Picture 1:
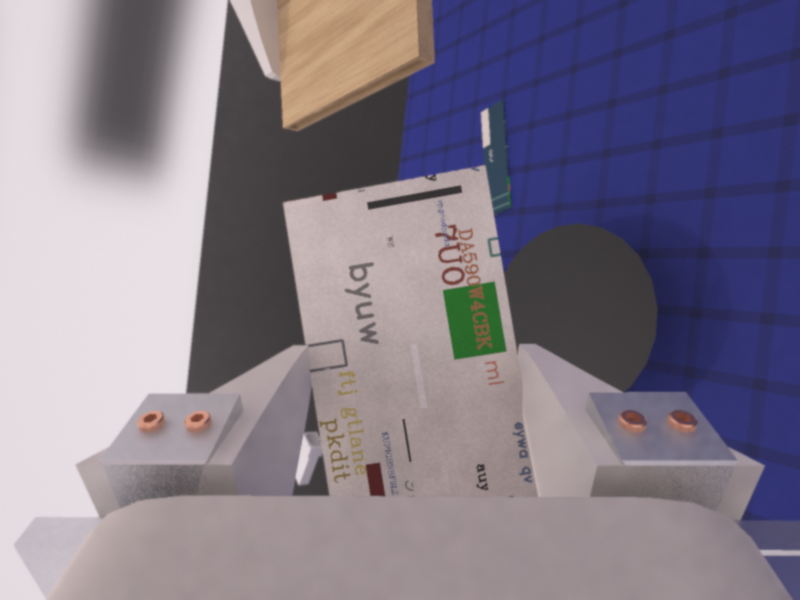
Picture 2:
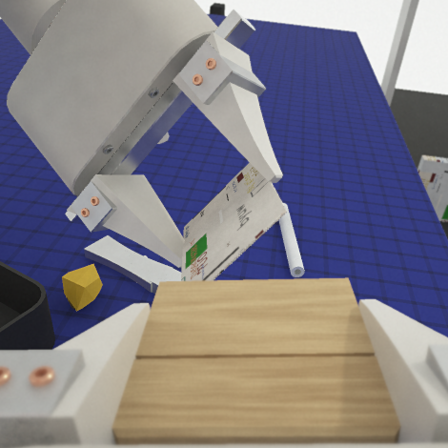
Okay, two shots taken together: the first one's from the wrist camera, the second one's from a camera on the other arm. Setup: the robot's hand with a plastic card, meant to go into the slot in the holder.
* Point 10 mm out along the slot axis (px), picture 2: (253, 271)
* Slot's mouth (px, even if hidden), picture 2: (253, 286)
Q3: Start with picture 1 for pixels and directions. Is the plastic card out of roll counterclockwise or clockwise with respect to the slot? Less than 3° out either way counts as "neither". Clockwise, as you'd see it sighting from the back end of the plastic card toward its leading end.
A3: Clockwise
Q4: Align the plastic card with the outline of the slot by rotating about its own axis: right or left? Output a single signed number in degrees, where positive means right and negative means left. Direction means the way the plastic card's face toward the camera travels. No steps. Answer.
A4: -42
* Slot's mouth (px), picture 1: (347, 100)
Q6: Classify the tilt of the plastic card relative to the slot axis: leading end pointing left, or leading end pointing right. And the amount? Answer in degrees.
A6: 7° left
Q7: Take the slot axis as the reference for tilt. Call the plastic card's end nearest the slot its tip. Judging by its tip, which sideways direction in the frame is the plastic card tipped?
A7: Left
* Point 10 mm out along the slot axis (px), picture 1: (349, 137)
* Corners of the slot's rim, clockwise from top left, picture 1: (288, 127), (418, 59), (427, 63), (296, 129)
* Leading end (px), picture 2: (231, 262)
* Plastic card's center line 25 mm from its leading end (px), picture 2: (227, 236)
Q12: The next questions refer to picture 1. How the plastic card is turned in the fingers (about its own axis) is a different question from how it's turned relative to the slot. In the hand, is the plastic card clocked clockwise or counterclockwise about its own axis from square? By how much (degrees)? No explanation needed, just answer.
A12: 3° counterclockwise
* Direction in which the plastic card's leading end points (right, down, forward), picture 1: [-0.16, -0.99, 0.03]
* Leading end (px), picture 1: (382, 184)
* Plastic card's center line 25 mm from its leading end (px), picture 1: (398, 278)
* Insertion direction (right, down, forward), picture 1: [-0.05, -1.00, -0.02]
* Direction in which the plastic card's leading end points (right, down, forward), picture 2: [0.08, 0.43, -0.90]
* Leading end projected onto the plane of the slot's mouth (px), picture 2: (228, 298)
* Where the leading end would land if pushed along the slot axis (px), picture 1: (378, 94)
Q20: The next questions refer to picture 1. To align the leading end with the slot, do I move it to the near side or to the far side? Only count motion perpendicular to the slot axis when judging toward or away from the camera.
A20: Far side
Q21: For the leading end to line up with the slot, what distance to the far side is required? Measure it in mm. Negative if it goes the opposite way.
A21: 3.5
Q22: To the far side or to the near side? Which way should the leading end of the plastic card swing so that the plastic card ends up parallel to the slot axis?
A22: Near side
